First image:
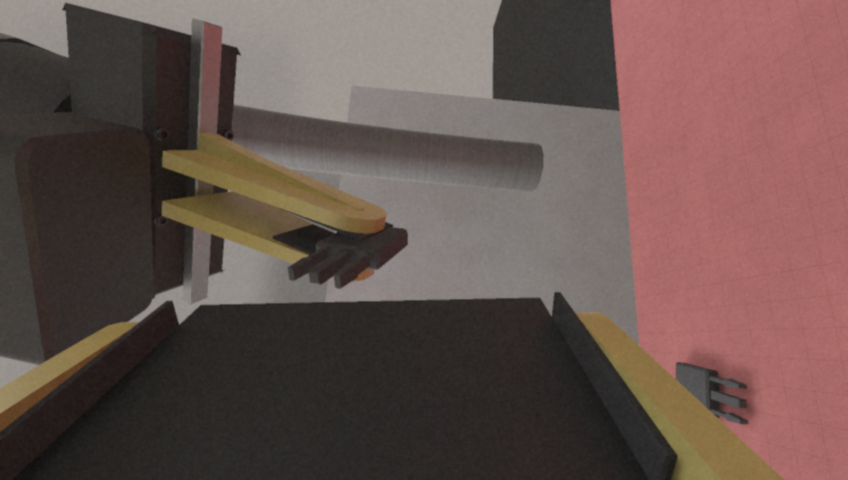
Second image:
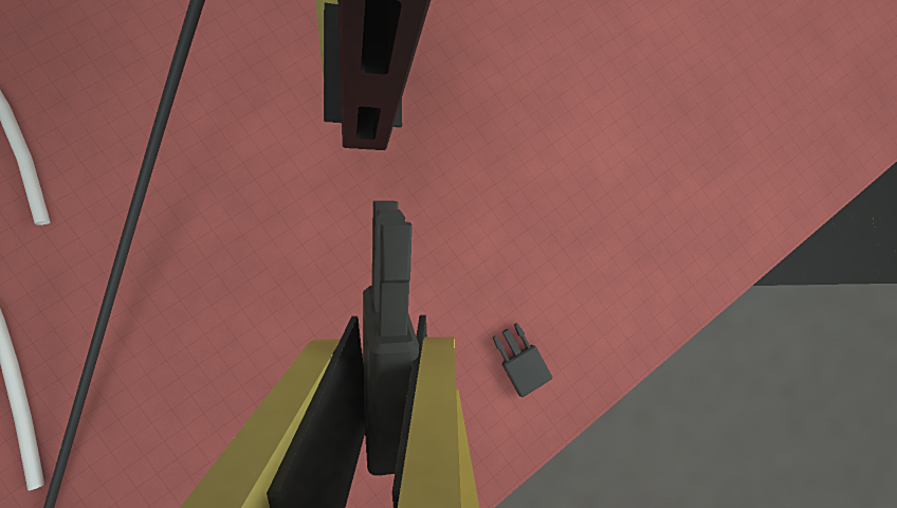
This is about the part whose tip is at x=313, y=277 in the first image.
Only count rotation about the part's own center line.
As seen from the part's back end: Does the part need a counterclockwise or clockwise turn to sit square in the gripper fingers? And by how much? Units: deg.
14° counterclockwise
